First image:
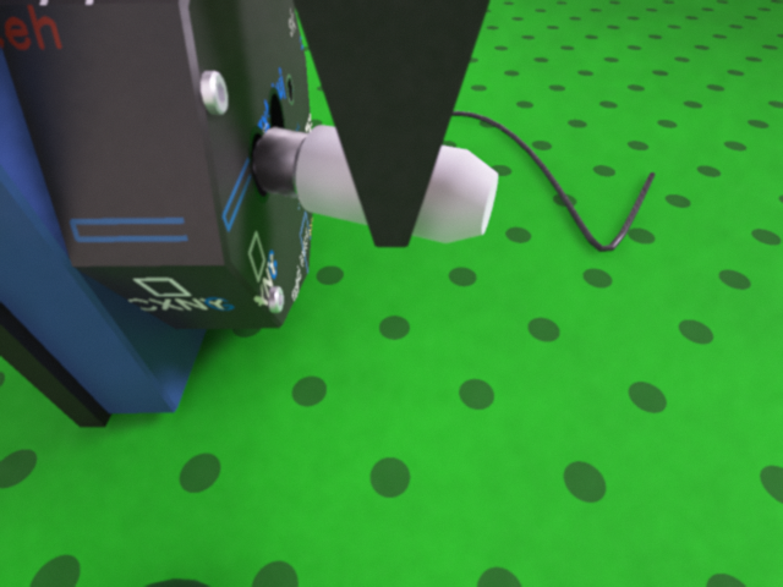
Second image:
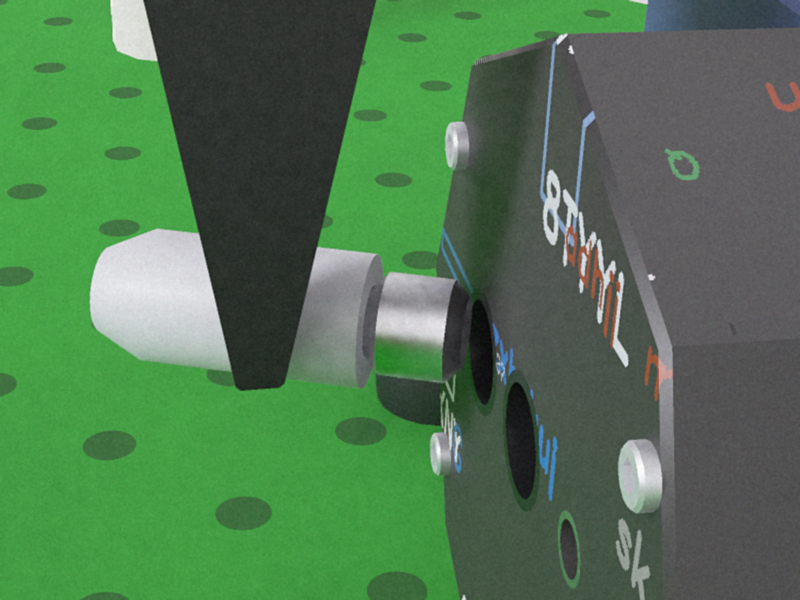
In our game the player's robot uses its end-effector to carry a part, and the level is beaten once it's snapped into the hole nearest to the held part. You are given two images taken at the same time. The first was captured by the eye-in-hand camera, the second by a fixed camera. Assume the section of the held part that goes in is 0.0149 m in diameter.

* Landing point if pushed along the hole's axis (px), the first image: (257, 159)
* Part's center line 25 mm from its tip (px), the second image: (295, 312)
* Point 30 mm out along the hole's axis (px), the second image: (271, 365)
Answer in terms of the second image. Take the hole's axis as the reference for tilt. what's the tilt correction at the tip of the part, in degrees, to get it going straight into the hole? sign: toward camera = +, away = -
-18°
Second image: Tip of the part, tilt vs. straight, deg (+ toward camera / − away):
18°
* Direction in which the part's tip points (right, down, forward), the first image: [-0.93, -0.25, 0.26]
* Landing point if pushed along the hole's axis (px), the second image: (479, 332)
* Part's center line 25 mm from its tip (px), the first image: (362, 178)
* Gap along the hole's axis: 2.0 mm
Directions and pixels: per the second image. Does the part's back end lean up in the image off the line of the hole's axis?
Yes
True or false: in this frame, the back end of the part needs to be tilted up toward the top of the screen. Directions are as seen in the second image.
False
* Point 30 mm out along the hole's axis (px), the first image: (383, 164)
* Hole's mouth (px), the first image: (260, 165)
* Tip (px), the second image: (466, 333)
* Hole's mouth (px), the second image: (481, 352)
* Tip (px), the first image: (265, 159)
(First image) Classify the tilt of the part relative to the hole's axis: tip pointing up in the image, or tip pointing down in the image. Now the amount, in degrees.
10° up
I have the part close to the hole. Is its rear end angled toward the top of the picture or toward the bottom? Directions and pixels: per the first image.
Bottom
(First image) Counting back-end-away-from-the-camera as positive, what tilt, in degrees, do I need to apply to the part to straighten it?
18 degrees
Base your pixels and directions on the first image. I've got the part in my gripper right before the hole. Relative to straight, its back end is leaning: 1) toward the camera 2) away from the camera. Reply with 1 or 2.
1
